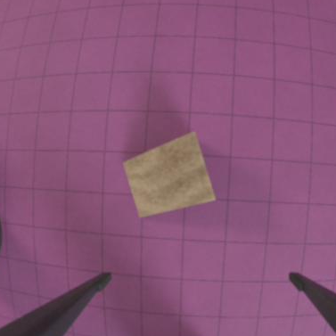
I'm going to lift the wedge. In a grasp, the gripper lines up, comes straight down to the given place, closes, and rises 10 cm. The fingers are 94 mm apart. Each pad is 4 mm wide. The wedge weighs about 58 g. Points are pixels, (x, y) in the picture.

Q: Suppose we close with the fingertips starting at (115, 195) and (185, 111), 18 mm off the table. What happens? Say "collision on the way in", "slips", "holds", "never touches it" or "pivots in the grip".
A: slips
